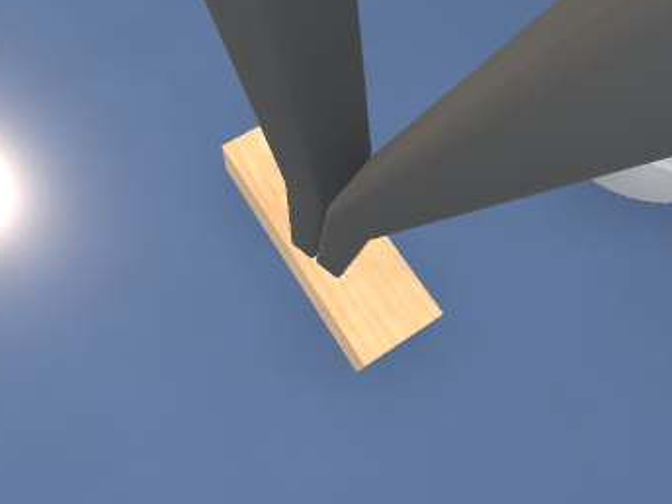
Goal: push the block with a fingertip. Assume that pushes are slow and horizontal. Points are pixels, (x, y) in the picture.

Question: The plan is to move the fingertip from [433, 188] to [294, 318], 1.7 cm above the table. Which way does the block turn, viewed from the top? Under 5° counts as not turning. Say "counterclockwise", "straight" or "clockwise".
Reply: clockwise
